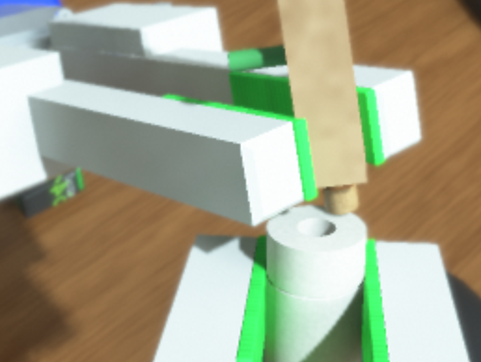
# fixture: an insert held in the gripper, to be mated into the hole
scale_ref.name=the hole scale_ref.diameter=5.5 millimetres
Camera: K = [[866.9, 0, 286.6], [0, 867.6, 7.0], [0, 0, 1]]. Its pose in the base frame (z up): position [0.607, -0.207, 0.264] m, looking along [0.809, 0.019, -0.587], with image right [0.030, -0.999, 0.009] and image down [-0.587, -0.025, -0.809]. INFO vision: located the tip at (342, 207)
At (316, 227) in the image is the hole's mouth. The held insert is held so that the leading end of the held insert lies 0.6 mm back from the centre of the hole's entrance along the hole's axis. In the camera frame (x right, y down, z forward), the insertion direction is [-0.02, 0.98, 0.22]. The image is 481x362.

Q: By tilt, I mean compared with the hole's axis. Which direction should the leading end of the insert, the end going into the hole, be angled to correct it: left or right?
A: left
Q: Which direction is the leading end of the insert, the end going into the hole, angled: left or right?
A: right
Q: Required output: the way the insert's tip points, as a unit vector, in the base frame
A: [-0.43, -0.17, -0.89]
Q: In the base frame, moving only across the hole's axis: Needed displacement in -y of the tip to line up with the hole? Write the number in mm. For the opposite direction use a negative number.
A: -3.8
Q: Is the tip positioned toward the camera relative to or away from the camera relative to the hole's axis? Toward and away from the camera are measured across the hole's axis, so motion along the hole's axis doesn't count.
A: Away
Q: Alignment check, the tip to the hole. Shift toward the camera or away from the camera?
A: Toward
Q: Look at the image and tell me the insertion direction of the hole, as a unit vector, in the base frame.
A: [-0.40, 0.00, -0.92]
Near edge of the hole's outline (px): (316, 236)
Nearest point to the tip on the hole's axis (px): (316, 223)
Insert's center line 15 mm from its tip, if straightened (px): (345, 110)
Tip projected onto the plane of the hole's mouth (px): (341, 211)
